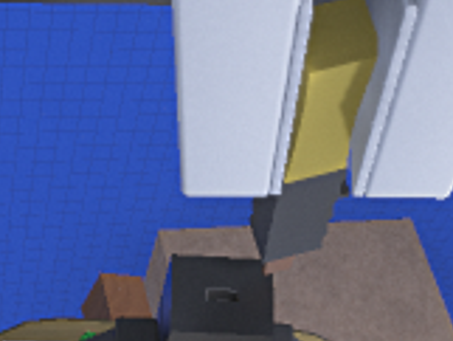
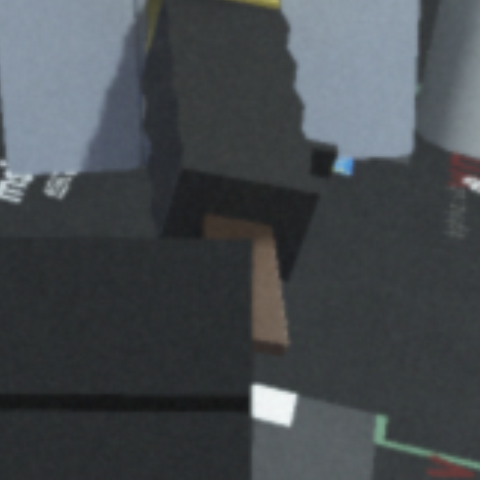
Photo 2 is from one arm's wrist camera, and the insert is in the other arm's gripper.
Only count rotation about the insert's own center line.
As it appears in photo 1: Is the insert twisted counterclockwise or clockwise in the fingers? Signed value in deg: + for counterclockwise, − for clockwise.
16
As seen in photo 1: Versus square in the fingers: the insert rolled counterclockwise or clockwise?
counterclockwise
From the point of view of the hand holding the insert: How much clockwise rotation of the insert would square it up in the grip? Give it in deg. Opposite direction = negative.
16
